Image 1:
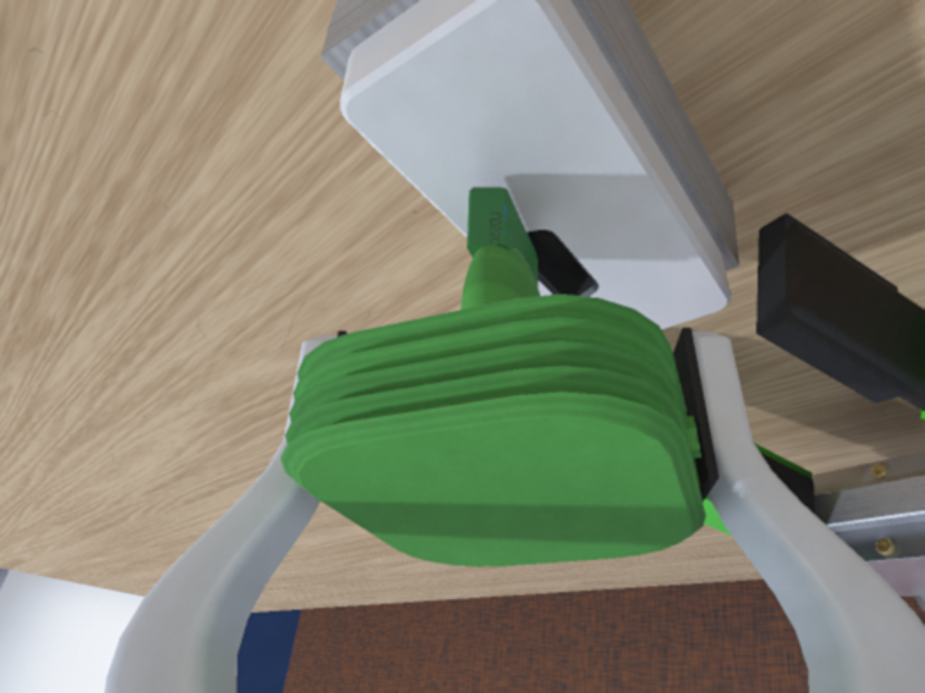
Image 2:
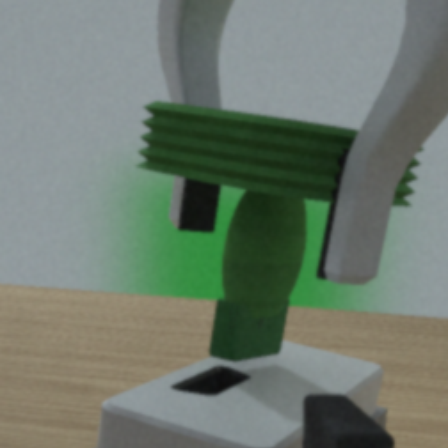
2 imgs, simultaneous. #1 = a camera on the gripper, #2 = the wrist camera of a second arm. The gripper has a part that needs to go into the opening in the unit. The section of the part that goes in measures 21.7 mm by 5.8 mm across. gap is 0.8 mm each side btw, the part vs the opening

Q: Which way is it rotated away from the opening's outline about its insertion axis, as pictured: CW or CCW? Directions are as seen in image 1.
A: CW
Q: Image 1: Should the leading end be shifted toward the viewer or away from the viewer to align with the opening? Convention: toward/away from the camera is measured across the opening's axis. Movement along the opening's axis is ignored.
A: Away
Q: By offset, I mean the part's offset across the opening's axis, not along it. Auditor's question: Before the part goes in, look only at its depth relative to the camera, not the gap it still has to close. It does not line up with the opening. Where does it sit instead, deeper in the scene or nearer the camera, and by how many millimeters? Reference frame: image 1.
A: Nearer the camera, 14.8 mm
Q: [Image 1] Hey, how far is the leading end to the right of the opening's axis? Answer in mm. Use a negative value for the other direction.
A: -8.5
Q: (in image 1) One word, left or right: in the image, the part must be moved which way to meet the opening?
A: right
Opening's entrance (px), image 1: (555, 268)
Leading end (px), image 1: (506, 226)
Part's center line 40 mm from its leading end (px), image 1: (507, 442)
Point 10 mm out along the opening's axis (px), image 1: (558, 310)
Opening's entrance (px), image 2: (214, 380)
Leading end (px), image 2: (247, 354)
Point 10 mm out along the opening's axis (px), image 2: (221, 333)
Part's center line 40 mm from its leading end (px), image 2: (279, 170)
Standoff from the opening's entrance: 2.7 mm
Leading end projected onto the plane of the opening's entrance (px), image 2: (245, 365)
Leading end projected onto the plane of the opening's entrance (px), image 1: (506, 215)
